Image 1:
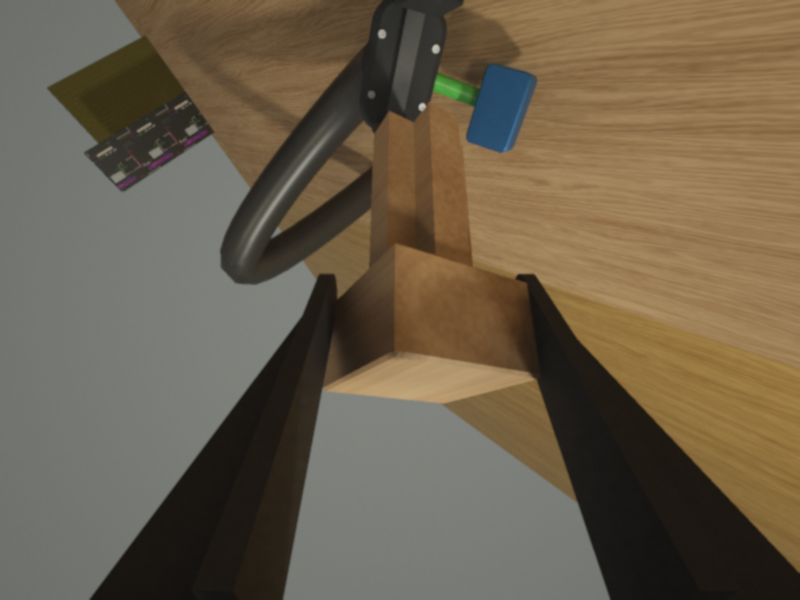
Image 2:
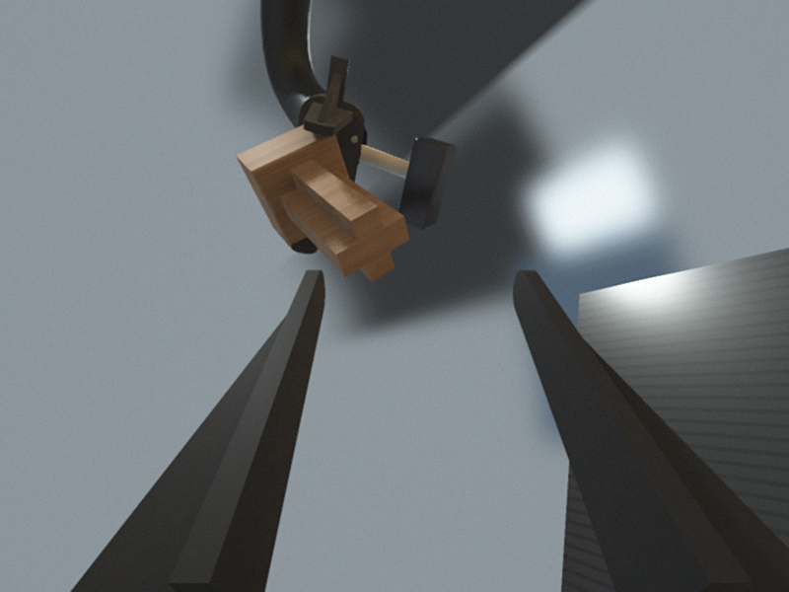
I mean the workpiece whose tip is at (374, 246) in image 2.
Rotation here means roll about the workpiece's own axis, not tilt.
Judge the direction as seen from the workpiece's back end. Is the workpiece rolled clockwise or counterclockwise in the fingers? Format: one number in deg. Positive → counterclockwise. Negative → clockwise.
-29.6

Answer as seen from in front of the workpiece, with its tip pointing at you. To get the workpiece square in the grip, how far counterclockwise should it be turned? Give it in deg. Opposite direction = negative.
-29.6

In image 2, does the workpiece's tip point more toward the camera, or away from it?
toward
